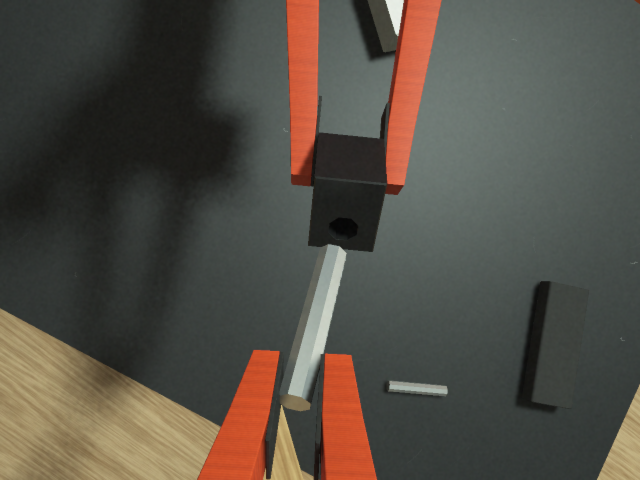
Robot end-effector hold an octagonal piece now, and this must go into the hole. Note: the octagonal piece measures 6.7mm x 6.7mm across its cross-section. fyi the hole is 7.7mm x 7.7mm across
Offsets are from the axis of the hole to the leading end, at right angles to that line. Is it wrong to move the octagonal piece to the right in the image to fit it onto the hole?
No
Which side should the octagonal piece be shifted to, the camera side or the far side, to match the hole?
The far side, 2.0 mm.
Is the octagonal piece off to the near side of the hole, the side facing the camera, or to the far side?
near
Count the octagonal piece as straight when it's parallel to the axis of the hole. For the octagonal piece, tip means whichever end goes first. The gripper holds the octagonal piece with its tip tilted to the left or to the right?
The tip is tilted to the right.
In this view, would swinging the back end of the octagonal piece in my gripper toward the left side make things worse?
Yes
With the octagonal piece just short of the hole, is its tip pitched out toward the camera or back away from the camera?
Out toward the camera
